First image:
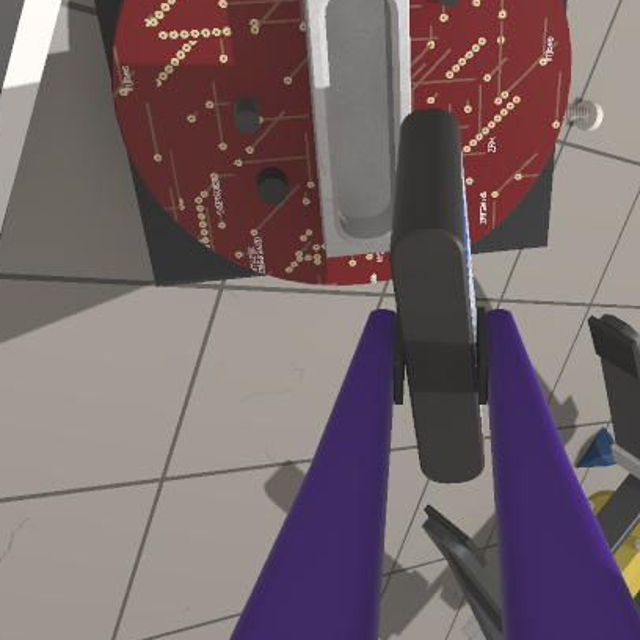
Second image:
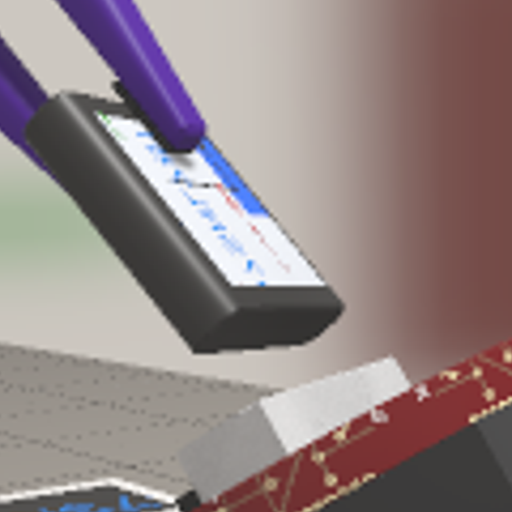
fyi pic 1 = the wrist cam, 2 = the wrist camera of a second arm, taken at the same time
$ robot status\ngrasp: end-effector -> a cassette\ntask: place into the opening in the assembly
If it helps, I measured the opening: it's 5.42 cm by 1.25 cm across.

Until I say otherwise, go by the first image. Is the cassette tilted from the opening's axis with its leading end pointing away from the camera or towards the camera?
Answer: Away
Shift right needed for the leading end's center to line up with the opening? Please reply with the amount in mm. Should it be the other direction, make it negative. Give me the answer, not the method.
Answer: -8
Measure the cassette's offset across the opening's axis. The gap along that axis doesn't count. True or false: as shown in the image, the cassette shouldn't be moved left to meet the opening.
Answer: False
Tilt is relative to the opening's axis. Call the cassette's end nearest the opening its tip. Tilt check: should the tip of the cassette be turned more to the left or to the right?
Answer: left
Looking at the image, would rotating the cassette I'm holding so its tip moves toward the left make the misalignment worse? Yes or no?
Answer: No
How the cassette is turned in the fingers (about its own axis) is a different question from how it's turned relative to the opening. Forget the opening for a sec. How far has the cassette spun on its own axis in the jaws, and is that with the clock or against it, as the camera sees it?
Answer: 5 degrees against the clock
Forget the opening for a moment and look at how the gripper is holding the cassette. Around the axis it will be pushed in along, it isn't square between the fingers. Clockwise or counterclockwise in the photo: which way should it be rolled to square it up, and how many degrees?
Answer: clockwise, 5 degrees
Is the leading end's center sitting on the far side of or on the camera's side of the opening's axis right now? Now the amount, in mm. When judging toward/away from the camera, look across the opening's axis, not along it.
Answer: Far side, 23 mm
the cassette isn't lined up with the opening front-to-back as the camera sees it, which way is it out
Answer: back, away from the camera
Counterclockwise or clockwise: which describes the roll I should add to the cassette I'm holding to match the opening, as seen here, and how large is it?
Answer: Clockwise, 5°.
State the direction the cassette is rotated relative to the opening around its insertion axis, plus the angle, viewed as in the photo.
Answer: counterclockwise, 5°
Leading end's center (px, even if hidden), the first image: (440, 228)
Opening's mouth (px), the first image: (364, 126)
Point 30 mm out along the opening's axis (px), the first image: (385, 198)
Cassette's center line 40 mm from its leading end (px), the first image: (440, 345)
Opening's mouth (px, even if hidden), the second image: (292, 400)
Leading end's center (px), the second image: (276, 329)
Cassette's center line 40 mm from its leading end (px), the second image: (138, 157)
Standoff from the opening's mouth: 10 mm
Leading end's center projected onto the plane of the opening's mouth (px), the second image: (304, 379)
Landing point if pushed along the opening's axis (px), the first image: (432, 205)
